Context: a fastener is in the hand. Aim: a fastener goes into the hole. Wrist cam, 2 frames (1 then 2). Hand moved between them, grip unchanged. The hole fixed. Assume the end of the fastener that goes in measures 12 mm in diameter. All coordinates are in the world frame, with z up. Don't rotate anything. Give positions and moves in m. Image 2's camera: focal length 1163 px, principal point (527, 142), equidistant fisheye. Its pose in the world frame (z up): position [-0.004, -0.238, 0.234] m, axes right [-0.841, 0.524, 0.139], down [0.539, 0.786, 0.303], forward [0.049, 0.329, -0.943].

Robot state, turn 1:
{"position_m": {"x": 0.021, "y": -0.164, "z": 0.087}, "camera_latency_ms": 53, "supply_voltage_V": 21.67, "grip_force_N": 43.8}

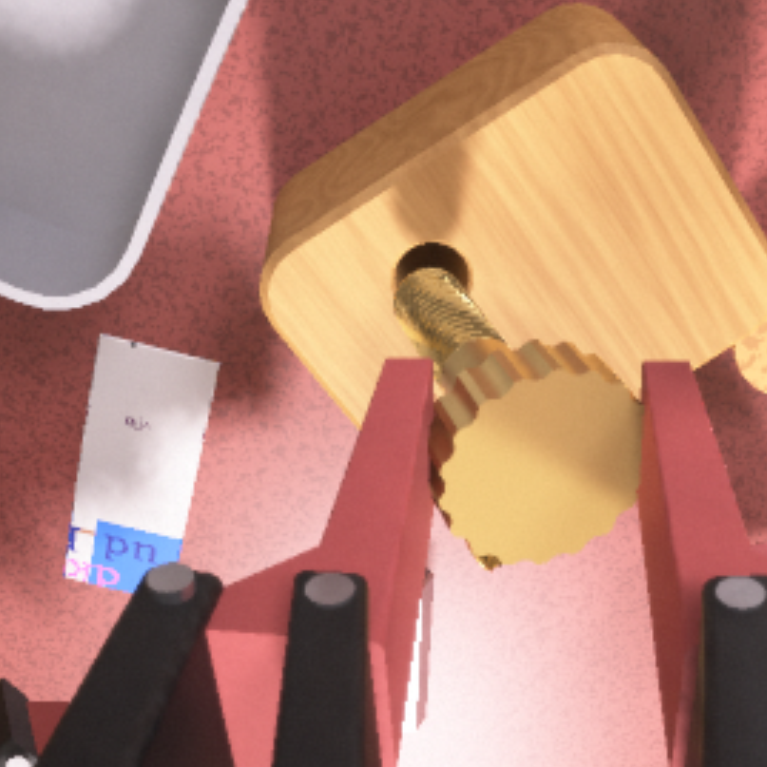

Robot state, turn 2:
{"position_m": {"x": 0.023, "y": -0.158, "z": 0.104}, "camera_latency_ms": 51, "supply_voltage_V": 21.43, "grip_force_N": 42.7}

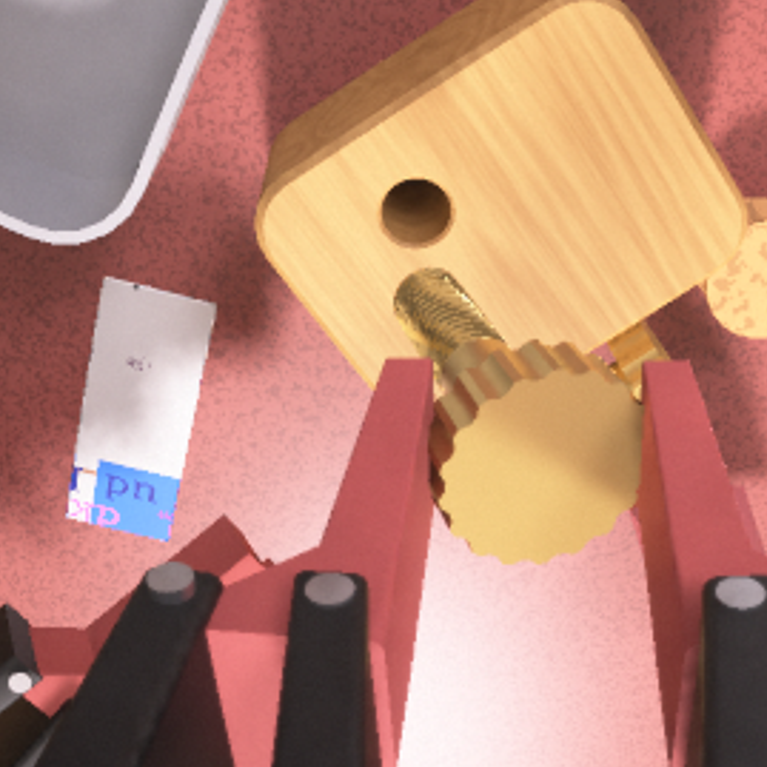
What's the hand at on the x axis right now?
0.023

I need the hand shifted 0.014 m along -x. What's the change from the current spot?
{"x": -0.014, "y": 0.000, "z": 0.000}

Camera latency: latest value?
51 ms
